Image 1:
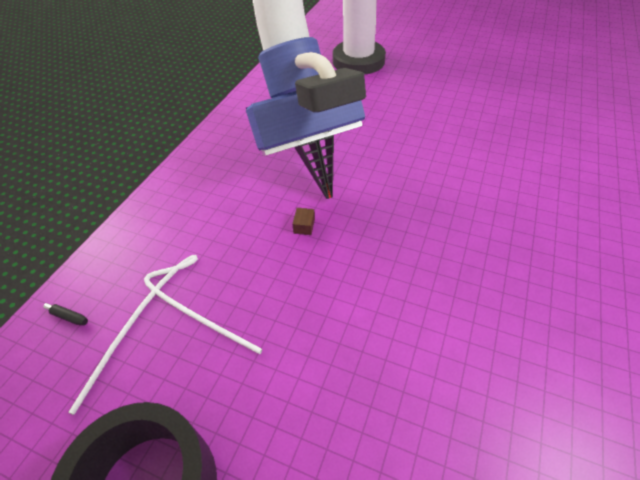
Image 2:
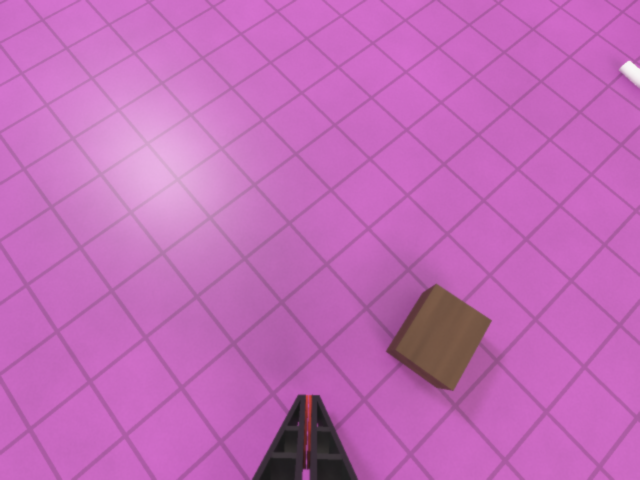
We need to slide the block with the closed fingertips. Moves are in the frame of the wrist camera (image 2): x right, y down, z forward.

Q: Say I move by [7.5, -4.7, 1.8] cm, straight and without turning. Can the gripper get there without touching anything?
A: No
